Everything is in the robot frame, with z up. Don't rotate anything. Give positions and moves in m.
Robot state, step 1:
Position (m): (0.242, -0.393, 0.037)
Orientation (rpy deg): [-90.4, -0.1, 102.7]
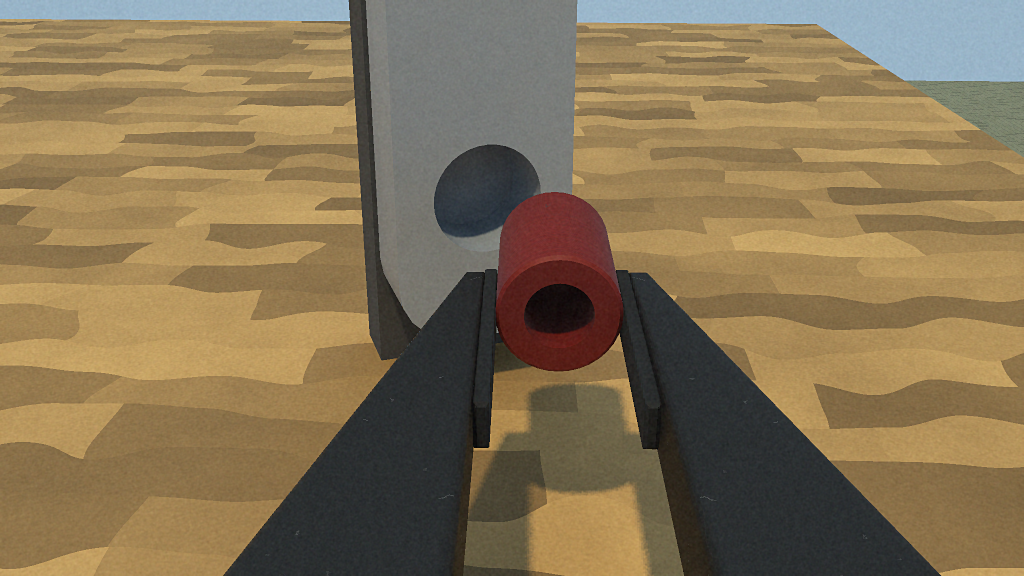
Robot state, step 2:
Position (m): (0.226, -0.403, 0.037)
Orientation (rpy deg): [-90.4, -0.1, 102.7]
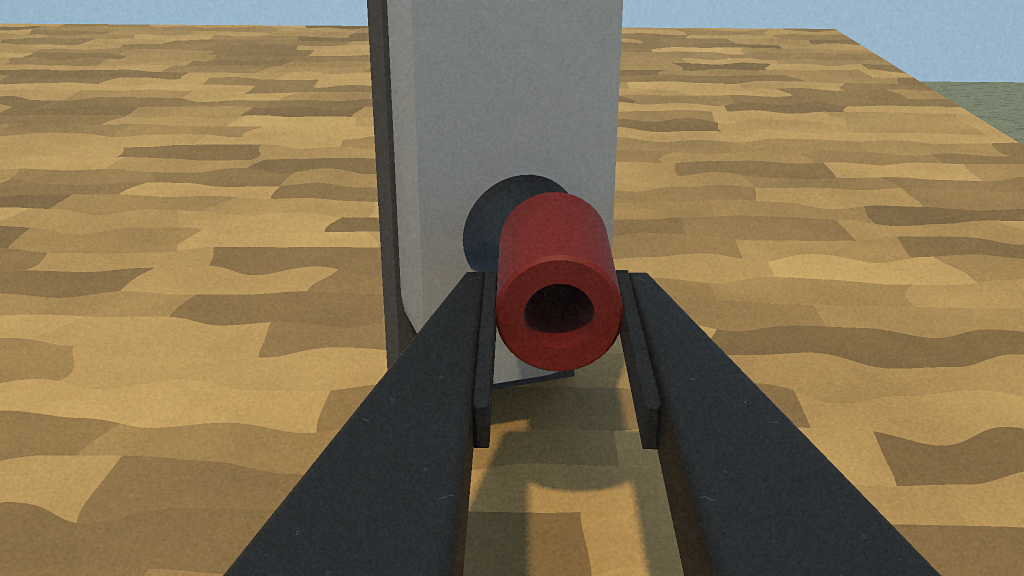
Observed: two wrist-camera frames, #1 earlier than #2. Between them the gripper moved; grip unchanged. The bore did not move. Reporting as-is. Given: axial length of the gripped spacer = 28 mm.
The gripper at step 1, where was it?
(0.242, -0.393, 0.037)
